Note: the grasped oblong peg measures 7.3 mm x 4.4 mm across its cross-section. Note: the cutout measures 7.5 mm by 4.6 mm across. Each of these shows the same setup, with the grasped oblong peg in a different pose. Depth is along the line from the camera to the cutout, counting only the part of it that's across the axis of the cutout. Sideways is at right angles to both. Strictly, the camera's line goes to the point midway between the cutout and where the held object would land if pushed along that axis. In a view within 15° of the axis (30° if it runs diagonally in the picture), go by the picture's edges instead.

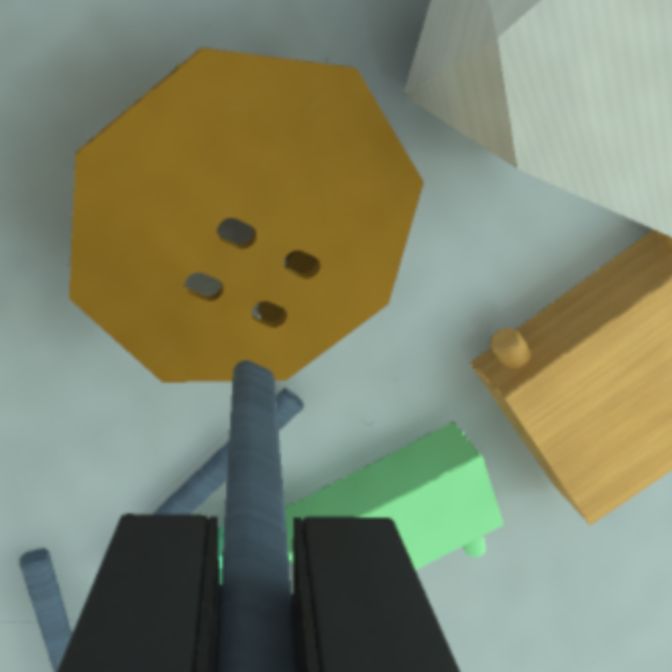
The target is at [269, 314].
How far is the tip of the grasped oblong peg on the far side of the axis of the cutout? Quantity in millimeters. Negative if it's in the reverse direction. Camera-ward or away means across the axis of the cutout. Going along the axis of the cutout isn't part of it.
0.9
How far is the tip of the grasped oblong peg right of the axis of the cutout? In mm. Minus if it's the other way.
-7.2
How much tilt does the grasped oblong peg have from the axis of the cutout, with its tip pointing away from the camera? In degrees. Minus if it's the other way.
14
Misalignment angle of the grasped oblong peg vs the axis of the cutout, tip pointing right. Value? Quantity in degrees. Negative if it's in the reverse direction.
10
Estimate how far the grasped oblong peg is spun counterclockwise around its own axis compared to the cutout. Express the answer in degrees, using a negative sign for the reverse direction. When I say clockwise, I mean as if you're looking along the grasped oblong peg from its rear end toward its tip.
4
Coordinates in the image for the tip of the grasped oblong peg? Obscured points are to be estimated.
[253, 374]
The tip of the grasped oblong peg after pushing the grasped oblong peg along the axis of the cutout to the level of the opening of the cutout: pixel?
[236, 335]

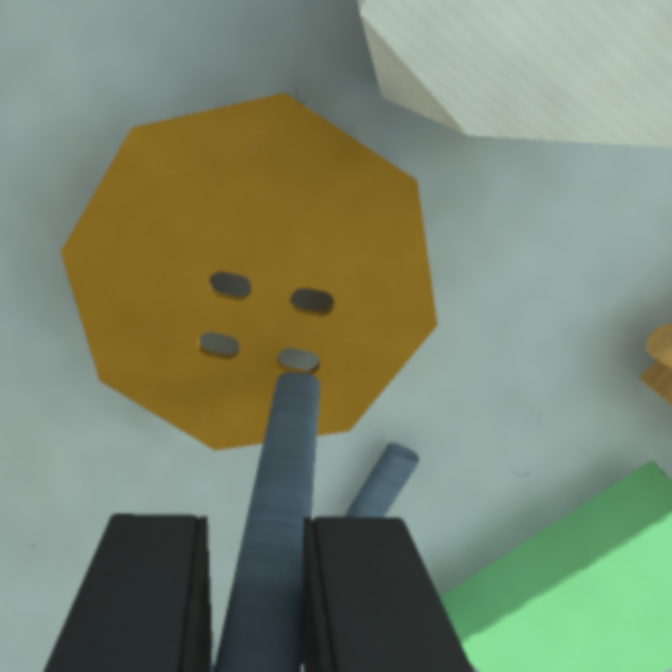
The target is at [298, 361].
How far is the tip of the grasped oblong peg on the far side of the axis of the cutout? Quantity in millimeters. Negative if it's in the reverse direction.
1.5
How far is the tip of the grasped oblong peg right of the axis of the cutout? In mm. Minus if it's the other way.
-0.3
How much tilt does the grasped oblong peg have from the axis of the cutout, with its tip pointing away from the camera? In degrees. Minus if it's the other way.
2
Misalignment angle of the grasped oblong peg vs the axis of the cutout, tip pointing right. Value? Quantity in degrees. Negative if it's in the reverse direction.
6
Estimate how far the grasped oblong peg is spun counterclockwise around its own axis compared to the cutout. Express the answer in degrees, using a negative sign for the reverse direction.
11
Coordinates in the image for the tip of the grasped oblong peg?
[298, 383]
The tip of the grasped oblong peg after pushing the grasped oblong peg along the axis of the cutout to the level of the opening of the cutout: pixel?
[297, 369]

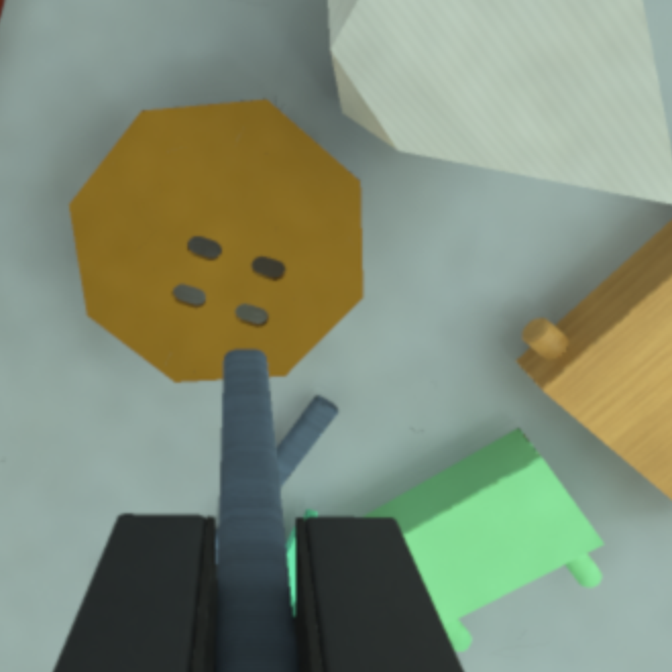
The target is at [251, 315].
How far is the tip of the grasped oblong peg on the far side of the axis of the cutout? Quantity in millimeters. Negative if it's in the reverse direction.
-4.4
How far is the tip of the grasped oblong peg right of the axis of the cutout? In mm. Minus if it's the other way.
-1.2
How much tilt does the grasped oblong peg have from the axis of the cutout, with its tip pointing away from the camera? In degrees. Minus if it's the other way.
-4
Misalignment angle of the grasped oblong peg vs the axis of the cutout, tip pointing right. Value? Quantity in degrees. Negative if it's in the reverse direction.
-2
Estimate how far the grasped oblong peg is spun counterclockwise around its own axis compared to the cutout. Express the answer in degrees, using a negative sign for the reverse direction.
19
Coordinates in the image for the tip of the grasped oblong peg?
[245, 359]
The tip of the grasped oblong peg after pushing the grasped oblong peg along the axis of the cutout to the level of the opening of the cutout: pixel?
[246, 296]

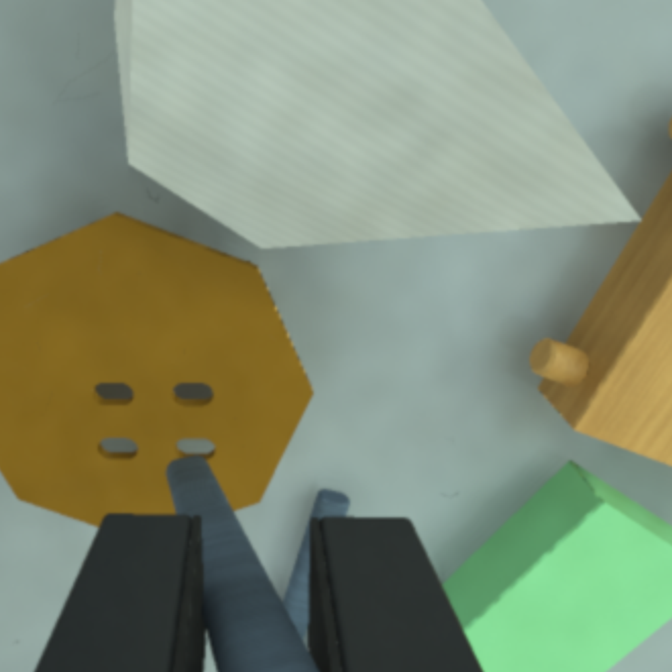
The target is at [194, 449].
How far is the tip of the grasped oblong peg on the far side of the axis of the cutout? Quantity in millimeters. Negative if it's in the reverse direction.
-1.4
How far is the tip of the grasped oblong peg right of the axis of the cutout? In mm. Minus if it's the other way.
-0.8
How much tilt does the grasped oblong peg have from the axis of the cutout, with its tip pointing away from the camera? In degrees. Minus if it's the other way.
24
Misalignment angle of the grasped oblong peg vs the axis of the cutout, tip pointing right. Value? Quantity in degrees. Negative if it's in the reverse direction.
-9
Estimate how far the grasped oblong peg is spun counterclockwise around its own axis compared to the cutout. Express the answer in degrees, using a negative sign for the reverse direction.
6
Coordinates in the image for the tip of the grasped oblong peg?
[187, 469]
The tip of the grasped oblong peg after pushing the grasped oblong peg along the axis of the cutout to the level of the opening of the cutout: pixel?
[191, 442]
